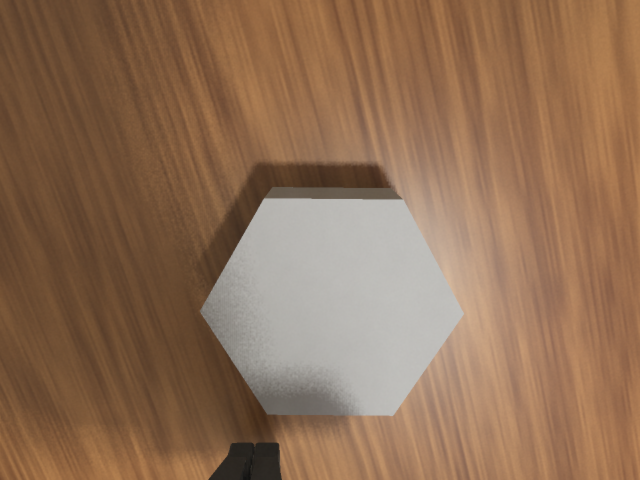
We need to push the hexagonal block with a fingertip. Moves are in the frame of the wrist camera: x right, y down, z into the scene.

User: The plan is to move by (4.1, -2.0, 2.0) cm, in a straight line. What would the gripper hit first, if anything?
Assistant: The table

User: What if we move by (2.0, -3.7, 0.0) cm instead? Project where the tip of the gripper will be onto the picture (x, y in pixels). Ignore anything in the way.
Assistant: (314, 349)
